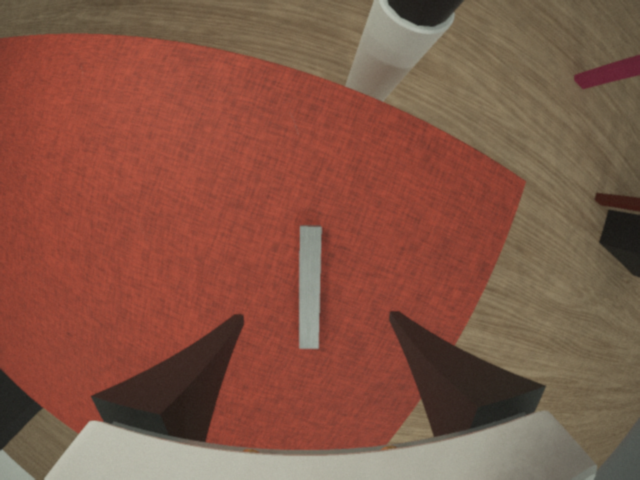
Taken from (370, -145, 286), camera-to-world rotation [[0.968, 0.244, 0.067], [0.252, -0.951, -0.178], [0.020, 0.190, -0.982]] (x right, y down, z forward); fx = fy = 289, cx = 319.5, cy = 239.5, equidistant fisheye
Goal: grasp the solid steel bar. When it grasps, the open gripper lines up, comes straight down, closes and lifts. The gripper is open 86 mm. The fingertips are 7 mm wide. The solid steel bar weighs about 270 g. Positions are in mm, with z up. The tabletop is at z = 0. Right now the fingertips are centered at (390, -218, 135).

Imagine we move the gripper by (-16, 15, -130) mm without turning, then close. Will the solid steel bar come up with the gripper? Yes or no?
Yes

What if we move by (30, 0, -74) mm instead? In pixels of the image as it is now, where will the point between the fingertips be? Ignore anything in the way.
(350, 286)

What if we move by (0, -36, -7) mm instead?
(303, 360)

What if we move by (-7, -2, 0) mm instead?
(303, 318)

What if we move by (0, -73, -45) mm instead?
(294, 369)

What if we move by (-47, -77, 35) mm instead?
(209, 429)

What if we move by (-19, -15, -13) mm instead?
(281, 322)

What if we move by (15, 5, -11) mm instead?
(341, 308)

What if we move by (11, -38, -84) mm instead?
(317, 315)
